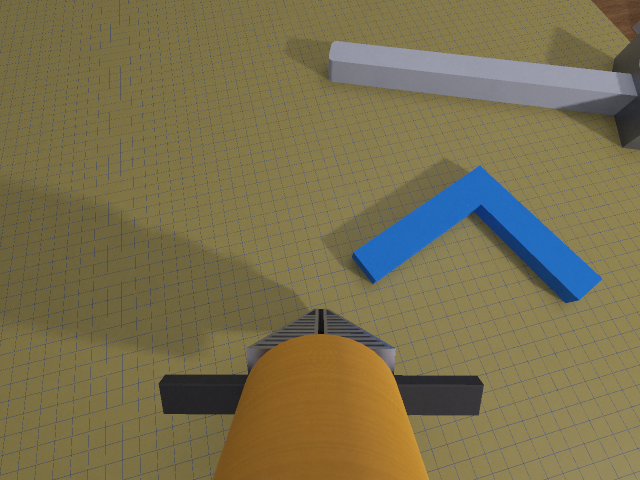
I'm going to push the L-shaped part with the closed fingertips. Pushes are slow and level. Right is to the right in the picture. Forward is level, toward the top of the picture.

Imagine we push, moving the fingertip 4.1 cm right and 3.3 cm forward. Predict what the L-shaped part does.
It slides along with almost no turn.
